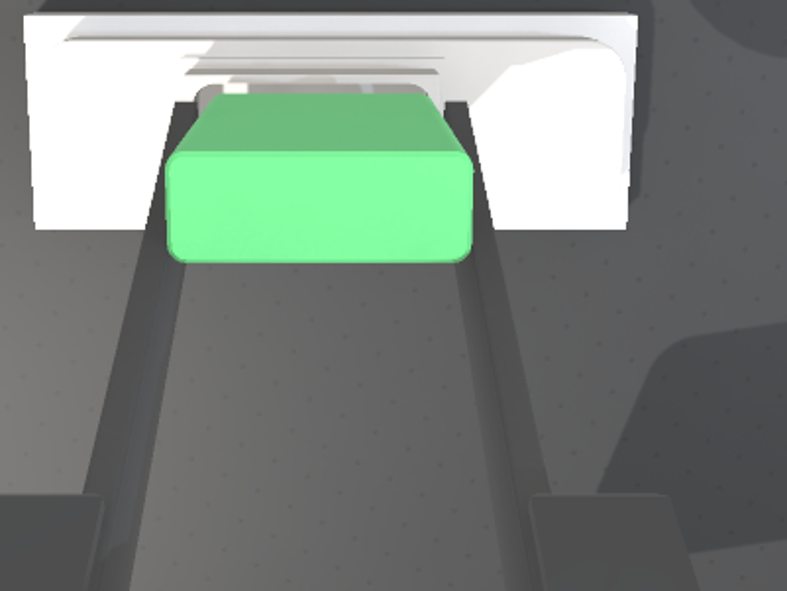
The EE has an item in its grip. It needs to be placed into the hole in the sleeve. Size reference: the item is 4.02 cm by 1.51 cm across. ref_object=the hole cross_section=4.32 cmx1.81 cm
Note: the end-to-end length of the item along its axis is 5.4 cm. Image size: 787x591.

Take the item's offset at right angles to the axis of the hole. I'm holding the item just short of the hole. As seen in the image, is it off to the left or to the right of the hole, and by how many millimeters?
To the right, 1.8 mm
